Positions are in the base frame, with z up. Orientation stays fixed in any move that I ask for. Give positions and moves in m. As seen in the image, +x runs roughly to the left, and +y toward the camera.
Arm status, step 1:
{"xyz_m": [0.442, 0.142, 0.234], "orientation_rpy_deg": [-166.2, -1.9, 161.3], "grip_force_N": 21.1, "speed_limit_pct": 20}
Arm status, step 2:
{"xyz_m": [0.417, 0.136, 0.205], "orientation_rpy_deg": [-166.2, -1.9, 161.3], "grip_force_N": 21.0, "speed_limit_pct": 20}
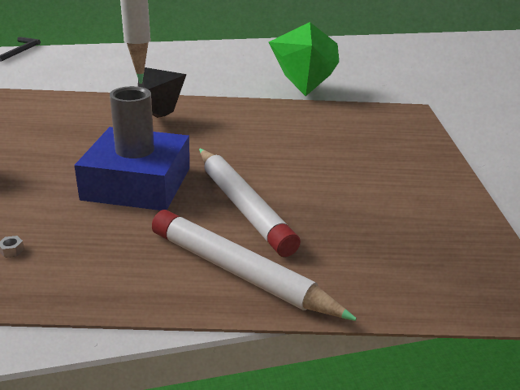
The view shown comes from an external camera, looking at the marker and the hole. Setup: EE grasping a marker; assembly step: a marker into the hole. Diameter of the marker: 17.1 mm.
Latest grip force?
21.0 N
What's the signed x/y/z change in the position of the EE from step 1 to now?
[-0.025, -0.006, -0.029]
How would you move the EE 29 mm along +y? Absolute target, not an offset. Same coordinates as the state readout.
[0.417, 0.165, 0.205]
